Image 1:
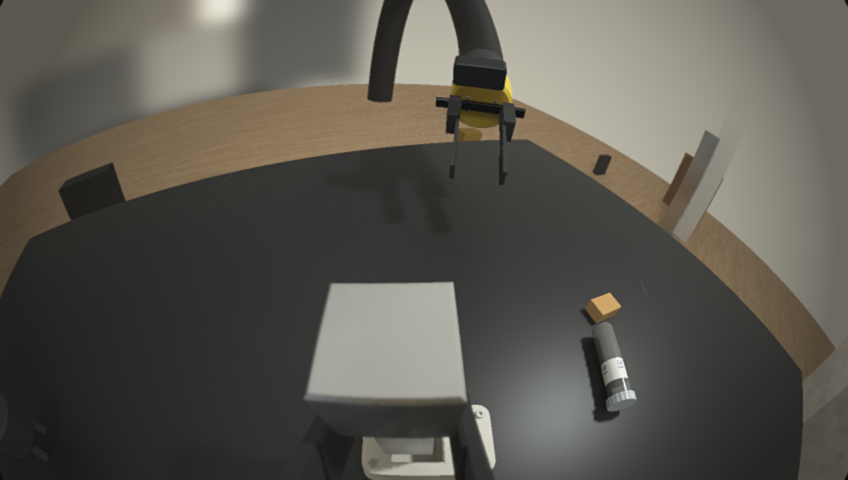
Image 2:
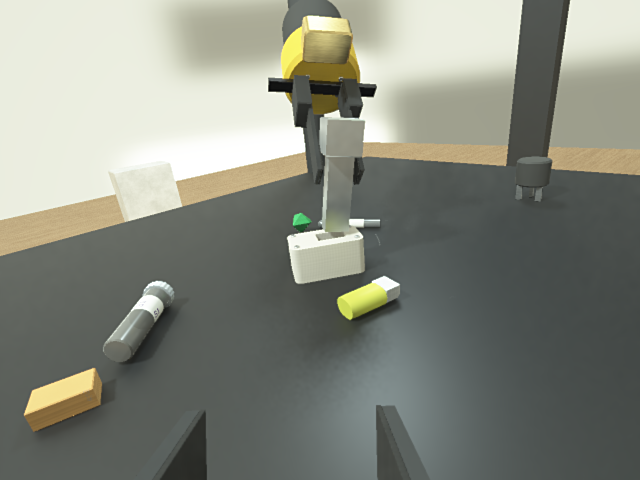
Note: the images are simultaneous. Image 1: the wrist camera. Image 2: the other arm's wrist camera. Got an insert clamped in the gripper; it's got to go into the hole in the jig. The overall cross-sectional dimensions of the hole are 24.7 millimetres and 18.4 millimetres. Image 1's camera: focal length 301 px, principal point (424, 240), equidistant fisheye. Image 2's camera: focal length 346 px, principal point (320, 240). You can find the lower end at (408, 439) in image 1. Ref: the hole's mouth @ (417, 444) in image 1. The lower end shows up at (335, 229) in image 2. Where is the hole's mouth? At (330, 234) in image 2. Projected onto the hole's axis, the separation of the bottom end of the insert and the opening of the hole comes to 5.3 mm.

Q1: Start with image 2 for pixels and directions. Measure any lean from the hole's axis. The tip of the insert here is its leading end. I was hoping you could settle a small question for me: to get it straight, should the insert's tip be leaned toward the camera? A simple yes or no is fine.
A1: No
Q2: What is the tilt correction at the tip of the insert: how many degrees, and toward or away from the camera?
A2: 1.7° away from the camera
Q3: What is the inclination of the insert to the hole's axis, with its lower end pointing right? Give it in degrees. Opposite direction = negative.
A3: -8.5
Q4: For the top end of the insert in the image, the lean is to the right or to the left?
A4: right
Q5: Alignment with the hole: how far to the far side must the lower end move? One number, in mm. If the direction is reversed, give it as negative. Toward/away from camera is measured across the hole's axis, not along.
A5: 0.4
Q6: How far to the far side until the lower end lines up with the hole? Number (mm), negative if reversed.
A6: 0.4
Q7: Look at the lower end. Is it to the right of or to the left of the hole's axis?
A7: right
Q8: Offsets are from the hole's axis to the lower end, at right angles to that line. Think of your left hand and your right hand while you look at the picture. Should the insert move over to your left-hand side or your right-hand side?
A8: It should move over to the left-hand side.
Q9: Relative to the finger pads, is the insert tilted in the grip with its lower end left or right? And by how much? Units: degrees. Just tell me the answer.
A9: 0.0°
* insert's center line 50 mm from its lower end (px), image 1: (401, 406)
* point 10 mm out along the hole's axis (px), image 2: (329, 224)
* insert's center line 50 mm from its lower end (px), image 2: (338, 173)
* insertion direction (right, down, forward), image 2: [0.10, 0.92, 0.38]
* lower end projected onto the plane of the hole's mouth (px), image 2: (335, 234)
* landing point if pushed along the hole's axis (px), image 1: (407, 441)
